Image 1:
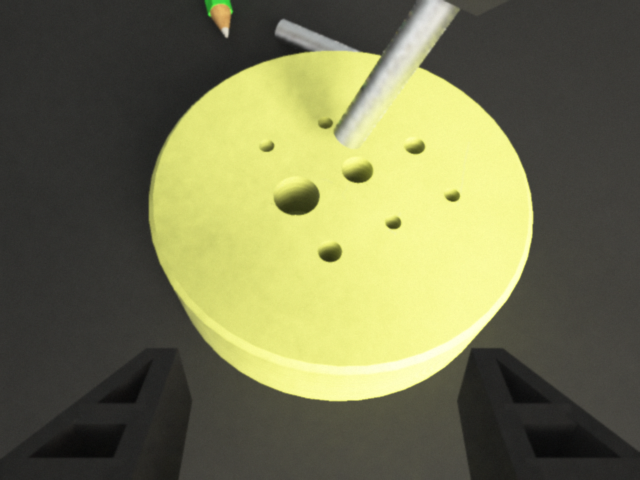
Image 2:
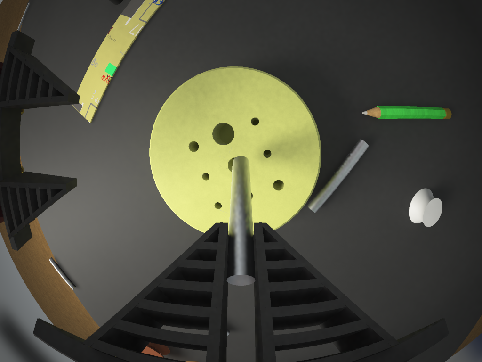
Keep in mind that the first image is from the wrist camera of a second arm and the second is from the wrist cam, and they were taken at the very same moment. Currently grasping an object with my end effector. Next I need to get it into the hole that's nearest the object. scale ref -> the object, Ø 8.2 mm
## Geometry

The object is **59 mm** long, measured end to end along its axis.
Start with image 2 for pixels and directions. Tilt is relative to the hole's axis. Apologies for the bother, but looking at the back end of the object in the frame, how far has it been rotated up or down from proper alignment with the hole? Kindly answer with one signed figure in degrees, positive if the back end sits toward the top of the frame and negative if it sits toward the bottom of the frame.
-26°
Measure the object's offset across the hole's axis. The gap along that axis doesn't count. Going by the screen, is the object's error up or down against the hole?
The error is up on the screen.
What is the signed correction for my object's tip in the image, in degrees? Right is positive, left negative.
6°
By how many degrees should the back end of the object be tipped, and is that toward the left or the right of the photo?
6°, toward the left.
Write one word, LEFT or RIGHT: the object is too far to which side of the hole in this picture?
RIGHT
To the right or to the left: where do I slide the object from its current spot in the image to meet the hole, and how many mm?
To the left, 4.0 mm
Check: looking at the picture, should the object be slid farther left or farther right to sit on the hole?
Farther left
